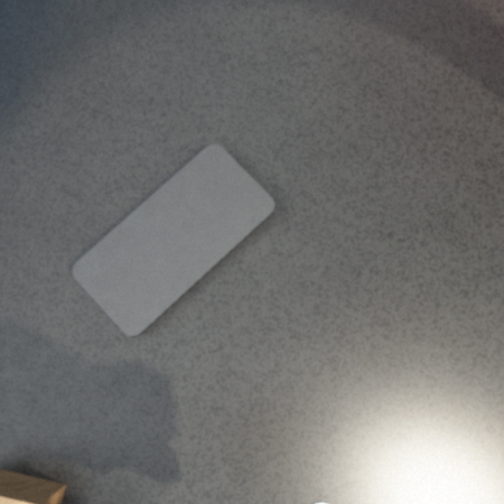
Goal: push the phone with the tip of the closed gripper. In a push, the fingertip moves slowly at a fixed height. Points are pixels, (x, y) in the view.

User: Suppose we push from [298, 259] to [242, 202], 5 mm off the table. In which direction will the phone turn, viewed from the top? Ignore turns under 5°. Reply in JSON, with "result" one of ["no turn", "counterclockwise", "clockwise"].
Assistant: {"result": "counterclockwise"}
